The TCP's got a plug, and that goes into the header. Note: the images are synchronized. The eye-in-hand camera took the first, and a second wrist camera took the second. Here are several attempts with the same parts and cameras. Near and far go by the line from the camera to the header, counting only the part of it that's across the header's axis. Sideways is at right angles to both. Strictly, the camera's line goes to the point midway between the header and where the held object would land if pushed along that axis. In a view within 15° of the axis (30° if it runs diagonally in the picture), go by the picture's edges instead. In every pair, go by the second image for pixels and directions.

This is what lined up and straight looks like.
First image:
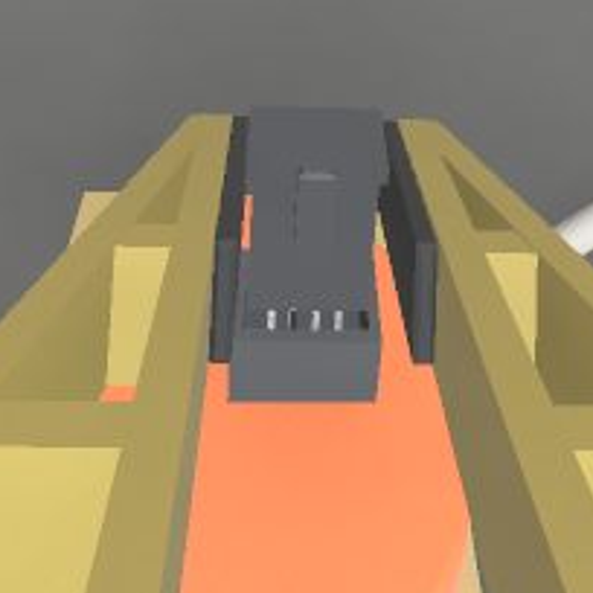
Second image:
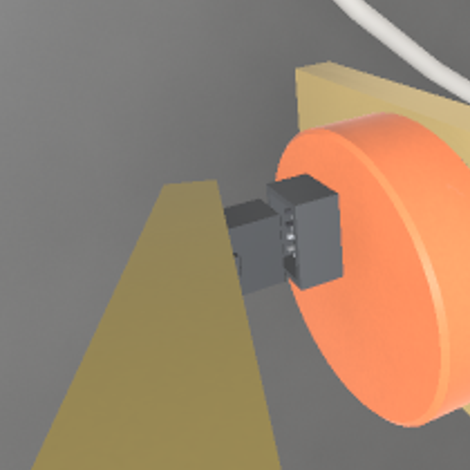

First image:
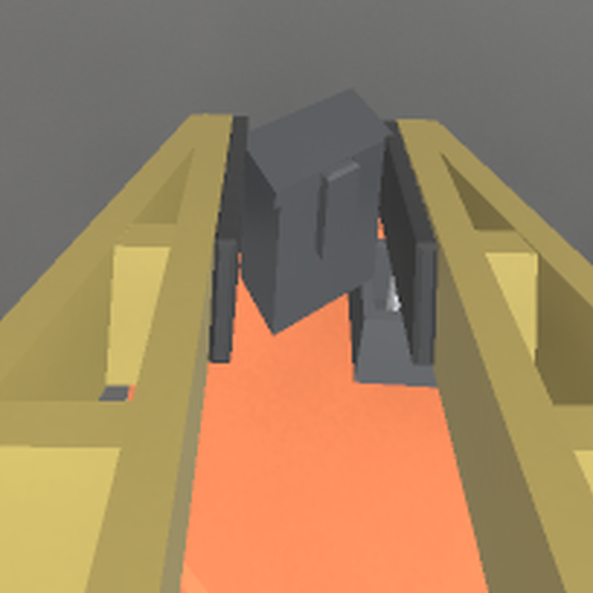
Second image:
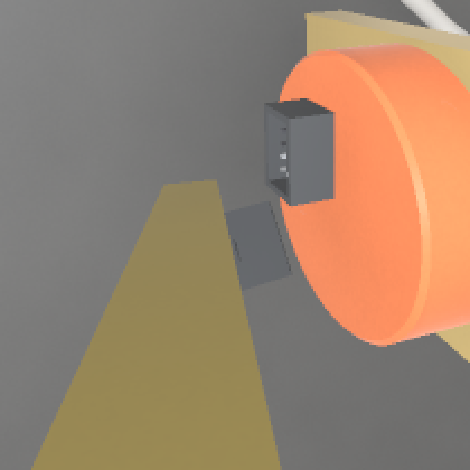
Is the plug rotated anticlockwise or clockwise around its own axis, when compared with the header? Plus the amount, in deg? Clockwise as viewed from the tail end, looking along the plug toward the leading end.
anticlockwise, 31°
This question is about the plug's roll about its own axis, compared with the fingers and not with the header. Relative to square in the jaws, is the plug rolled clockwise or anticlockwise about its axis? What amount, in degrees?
anticlockwise, 31°
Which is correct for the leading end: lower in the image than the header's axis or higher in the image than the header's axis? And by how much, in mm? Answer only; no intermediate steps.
lower, 15 mm
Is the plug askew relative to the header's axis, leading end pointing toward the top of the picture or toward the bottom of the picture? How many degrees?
up, 5°
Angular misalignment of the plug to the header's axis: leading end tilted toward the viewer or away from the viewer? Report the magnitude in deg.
away, 1°
